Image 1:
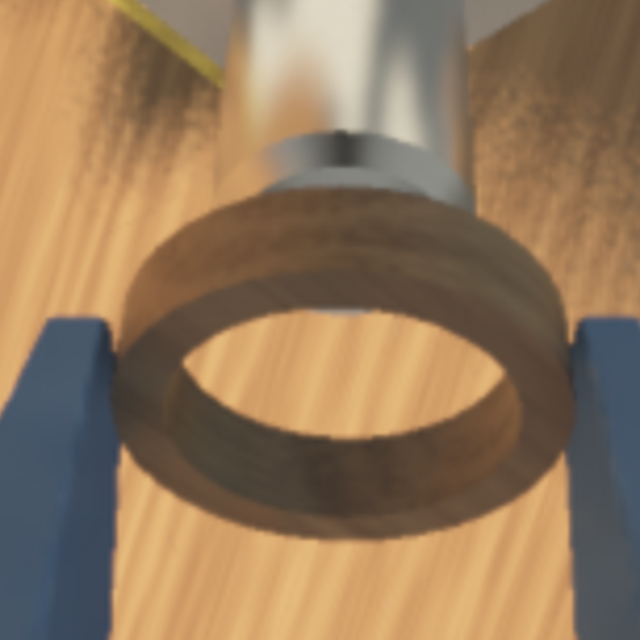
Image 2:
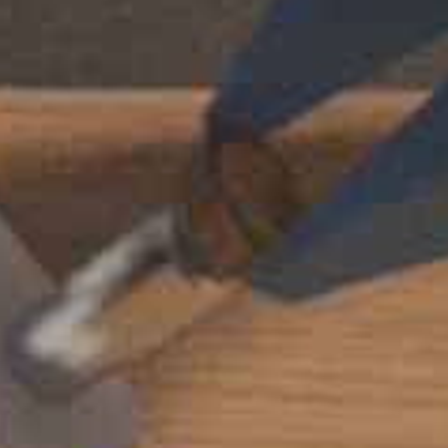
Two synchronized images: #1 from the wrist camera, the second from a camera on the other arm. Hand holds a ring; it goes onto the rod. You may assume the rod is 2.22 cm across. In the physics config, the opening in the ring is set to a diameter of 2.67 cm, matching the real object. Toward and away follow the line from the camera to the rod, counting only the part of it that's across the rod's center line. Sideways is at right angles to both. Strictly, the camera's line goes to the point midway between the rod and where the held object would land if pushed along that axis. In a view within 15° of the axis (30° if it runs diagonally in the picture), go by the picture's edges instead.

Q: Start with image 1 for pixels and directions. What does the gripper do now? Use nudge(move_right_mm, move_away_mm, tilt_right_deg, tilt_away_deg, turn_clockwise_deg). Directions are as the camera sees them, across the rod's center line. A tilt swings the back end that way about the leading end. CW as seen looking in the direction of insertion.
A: nudge(-0.3, -0.2, 1, 0, 0)
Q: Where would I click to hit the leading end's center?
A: (344, 339)
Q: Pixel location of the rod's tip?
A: (343, 245)
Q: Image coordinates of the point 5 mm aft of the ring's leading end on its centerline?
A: (342, 391)
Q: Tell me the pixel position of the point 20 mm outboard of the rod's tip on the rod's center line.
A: (338, 450)
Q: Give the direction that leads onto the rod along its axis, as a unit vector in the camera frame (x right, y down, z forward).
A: [0.02, -0.82, 0.57]
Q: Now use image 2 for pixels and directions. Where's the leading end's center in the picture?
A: (237, 220)
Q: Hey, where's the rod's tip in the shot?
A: (202, 245)
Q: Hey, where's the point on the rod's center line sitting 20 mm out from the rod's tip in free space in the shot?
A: (276, 192)
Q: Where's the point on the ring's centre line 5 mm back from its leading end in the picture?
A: (255, 206)
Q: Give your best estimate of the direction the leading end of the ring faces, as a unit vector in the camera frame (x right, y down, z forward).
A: [-0.68, 0.48, 0.55]
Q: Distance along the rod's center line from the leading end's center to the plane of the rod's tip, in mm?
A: 9.5 mm
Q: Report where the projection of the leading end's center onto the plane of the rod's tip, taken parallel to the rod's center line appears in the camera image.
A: (202, 245)
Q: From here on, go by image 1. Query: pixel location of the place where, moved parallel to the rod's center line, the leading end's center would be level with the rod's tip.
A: (346, 247)
